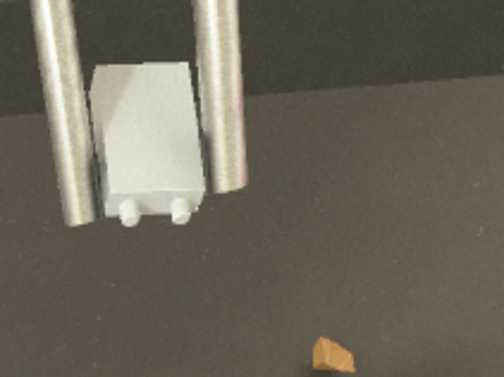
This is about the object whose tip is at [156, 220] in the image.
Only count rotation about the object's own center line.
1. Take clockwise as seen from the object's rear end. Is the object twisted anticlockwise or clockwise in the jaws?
Anticlockwise
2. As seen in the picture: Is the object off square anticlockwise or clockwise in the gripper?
Clockwise
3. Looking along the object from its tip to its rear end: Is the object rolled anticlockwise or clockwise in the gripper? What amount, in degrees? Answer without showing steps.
17.9 degrees clockwise
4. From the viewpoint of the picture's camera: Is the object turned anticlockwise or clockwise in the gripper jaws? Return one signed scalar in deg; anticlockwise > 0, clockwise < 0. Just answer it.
-17.9
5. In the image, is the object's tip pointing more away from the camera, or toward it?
Toward
